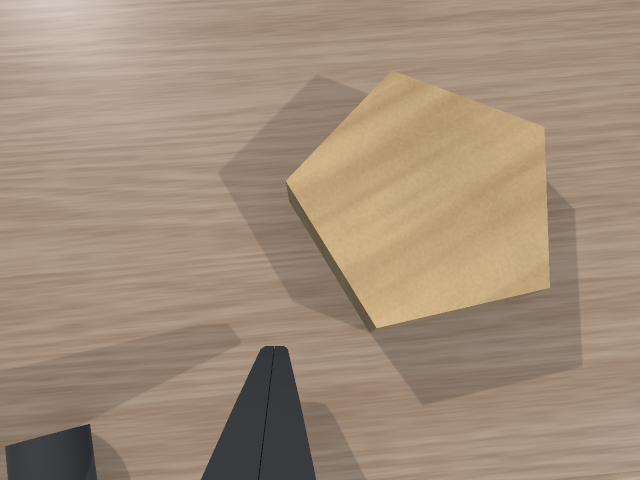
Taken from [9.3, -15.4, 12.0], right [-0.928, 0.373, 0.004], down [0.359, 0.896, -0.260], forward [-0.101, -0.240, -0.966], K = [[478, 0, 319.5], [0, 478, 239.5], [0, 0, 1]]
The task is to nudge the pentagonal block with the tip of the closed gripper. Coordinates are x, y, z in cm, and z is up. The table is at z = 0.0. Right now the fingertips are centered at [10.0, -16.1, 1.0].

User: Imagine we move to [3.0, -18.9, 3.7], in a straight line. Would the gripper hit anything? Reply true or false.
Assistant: false
